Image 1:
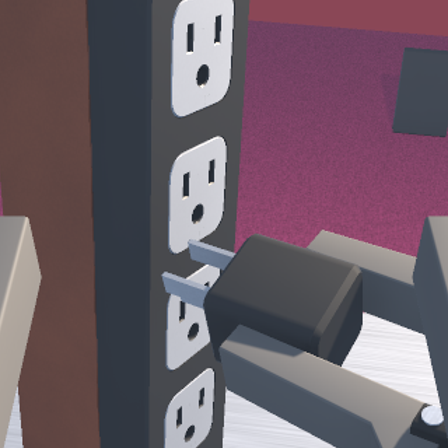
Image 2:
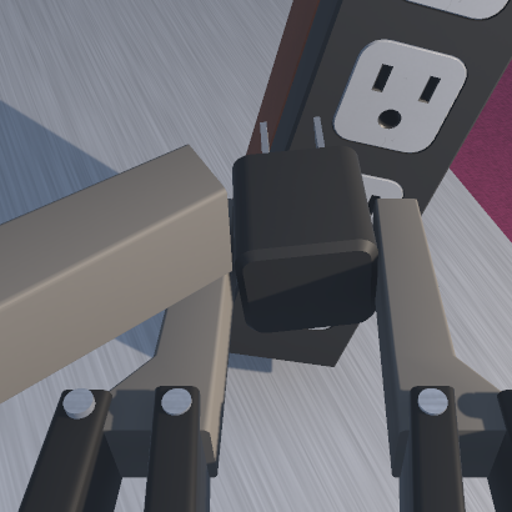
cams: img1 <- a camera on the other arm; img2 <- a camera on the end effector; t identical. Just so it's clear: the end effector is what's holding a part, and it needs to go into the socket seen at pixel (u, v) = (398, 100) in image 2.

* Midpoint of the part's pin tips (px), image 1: (180, 278)
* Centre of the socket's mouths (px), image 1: (198, 195)
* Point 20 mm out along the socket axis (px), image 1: (258, 214)
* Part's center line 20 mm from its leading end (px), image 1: (246, 301)
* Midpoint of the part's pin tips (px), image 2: (292, 145)
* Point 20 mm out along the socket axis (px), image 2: (409, 150)
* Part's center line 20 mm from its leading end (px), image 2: (298, 202)
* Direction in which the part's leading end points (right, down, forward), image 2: [-0.09, -0.73, 0.68]
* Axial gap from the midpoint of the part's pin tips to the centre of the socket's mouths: 12.0 mm
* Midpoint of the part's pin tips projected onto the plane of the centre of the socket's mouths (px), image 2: (290, 116)
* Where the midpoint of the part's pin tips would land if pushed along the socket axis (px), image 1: (144, 264)

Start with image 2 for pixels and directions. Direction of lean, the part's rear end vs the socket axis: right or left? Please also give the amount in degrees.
2 deg right

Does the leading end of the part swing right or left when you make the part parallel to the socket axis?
Right

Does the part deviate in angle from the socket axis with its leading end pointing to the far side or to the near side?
Near side

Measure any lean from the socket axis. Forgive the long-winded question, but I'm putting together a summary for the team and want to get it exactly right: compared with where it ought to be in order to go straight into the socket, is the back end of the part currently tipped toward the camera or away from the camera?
Away

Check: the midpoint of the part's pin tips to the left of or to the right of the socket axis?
Left

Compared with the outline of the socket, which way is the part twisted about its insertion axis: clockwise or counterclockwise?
It's twisted counterclockwise.

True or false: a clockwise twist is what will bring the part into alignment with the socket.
True

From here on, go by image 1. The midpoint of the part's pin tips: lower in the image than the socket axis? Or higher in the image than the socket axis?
Lower
